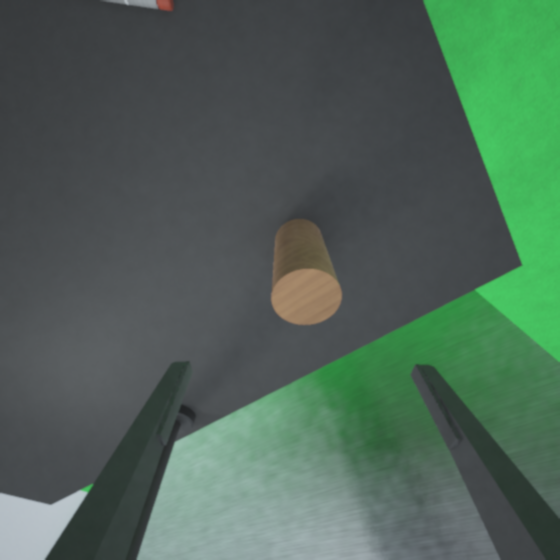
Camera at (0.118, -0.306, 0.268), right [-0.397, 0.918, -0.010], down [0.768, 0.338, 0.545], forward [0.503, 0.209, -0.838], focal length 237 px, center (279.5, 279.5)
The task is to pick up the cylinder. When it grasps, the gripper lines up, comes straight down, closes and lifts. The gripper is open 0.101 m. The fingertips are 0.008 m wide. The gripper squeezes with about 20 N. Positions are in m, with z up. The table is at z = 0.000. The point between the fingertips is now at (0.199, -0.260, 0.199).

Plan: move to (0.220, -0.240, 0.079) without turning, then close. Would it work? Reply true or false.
true

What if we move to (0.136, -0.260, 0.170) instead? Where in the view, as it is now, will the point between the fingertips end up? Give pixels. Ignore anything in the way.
(363, 221)

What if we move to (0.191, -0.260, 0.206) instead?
(311, 371)
